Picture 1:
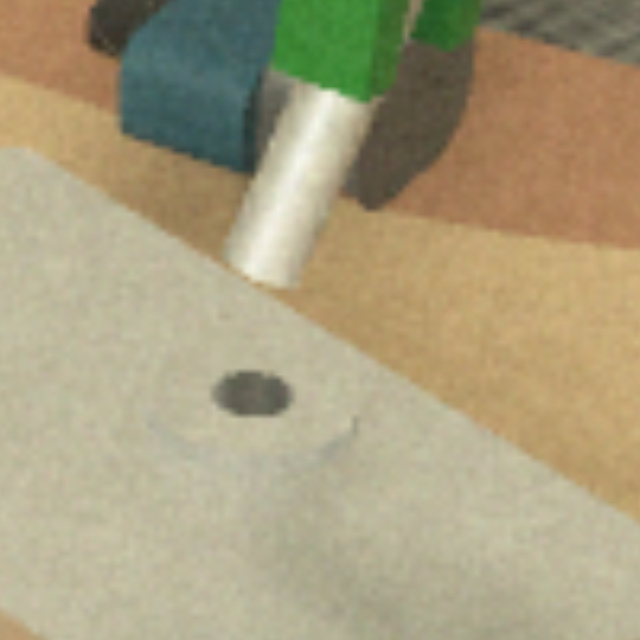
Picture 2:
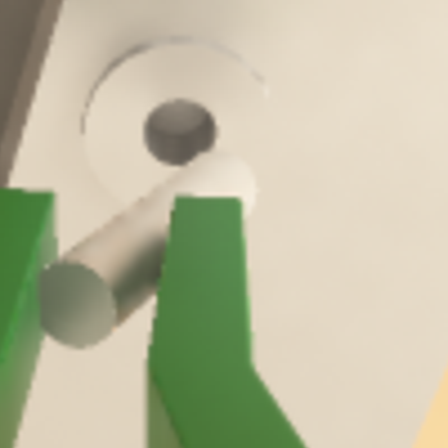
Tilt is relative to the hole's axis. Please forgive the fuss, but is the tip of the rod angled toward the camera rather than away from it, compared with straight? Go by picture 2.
No
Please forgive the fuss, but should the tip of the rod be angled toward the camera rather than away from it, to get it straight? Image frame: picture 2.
Yes
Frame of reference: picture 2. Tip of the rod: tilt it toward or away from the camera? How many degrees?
Toward, 13°
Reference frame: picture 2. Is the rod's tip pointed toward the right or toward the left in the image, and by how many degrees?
Toward the right, 23°
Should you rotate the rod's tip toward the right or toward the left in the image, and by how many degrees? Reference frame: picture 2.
Toward the left, 23°
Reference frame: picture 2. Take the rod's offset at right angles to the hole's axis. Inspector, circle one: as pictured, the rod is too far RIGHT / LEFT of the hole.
Right
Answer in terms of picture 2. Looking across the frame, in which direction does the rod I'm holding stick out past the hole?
To the right.
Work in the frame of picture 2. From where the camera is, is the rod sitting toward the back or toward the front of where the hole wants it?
front
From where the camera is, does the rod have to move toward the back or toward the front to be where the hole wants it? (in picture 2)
back
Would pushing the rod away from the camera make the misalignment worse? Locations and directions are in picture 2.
No
